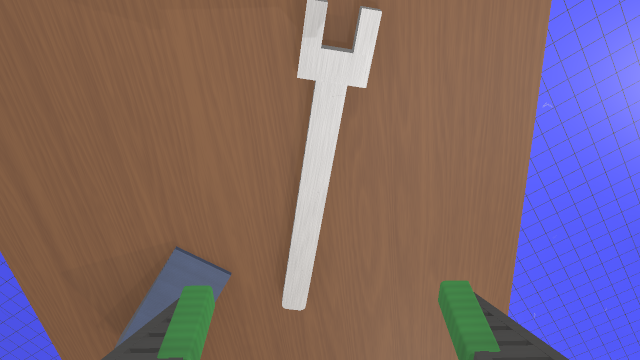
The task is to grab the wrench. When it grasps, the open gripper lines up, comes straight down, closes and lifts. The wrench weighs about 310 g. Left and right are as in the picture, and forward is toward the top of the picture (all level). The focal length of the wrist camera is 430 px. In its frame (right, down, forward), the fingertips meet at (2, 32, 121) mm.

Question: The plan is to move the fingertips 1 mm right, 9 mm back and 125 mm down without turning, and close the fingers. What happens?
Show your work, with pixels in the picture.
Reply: Open fingertips: (265, 146) and (380, 143)
Their height above the table: 21 mm
Way in: clear.
Between the pads: nothing. They close 11 mm short of it.
Answer: The fingers miss it, and close on air.
